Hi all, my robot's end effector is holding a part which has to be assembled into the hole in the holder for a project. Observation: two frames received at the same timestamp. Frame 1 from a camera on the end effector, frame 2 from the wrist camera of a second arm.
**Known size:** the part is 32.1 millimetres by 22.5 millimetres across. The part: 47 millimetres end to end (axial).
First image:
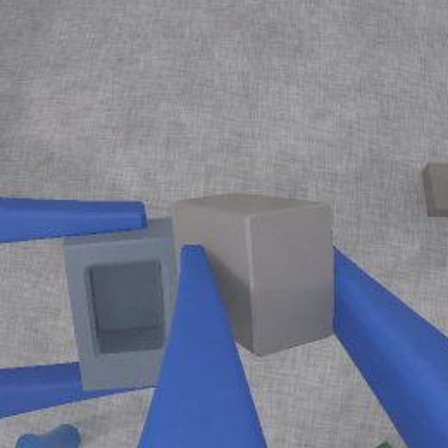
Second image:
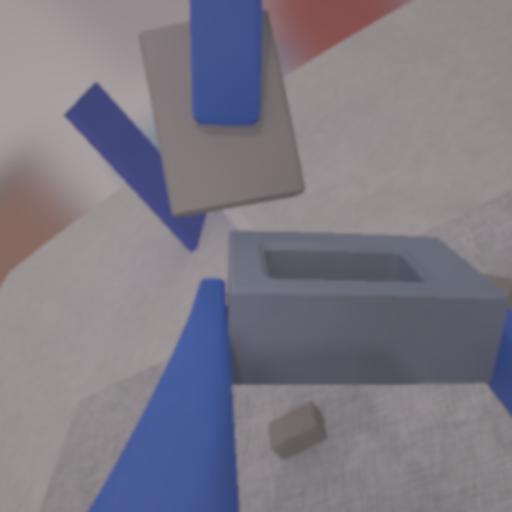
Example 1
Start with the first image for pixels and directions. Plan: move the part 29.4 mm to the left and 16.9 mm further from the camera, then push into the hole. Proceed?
Not yet. Tilt the part's tail end 16° to the left and 9° further from the camera, pivoting on its leading end. Then make that move, and push it straight in.

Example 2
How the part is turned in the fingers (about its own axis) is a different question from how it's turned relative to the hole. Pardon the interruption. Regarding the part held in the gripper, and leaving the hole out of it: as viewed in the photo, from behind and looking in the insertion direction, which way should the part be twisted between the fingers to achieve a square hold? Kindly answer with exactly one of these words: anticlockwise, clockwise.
clockwise

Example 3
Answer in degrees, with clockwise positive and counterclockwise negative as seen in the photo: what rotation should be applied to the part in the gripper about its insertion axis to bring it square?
+6°
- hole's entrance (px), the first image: (129, 312)
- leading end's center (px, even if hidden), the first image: (209, 249)
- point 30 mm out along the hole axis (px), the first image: (133, 363)
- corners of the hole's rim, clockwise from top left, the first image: (88, 269), (162, 262), (166, 351), (98, 357)
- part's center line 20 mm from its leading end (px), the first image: (240, 260)
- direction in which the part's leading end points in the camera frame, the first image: [-0.28, -0.19, 0.94]
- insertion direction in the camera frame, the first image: [-0.06, -0.41, 0.91]
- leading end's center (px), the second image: (238, 205)
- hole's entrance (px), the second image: (342, 259)
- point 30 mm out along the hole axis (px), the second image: (351, 119)
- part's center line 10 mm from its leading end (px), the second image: (231, 167)
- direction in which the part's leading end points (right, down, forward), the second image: [0.19, 0.97, 0.16]
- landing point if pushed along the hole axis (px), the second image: (238, 227)
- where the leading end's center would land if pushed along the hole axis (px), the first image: (206, 242)
